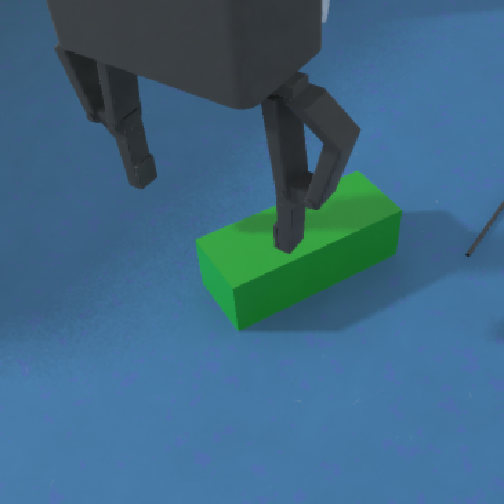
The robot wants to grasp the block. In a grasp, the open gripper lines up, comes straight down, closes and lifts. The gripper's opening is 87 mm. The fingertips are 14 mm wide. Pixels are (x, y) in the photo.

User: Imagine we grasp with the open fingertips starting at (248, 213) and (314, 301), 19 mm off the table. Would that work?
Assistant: Yes.
